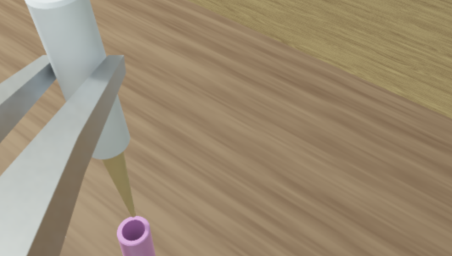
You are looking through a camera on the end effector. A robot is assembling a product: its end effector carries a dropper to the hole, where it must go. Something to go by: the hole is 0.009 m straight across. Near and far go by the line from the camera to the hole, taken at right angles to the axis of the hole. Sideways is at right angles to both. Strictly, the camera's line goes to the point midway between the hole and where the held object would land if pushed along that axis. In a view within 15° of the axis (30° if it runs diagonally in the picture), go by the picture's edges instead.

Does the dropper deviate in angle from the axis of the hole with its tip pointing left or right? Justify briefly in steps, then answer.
Tip at (133, 215)
50 mm back along its center line: (104, 131)
If it were straight, that would be at (113, 131)
The difference has a component of 9.1 px left
At about 3.29 px/mm, that's 9.1 / 3.29 = 2.8 mm
Its upper end leans asin(2.8 / 50) = 3° that way, so its tip points right
Answer: right

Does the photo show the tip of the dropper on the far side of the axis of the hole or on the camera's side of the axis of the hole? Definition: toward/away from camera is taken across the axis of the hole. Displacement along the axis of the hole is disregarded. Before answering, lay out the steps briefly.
Tip at (133, 215), hole at (133, 230)
Gap along the axis ≈ 3.8 mm
Pushed straight in, it lands at (134, 220)
Its miss has a component of 8.4 px away from the camera
Scale that way ≈ 2.25 px/mm
Offset = 8.4 / 2.25 = 3.7 mm
Answer: far side
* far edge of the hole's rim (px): (131, 220)
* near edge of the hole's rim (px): (135, 240)
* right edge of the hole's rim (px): (144, 226)
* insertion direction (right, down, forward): [-0.03, 0.76, 0.65]
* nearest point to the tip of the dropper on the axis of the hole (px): (132, 225)
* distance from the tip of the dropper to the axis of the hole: 4.0 mm
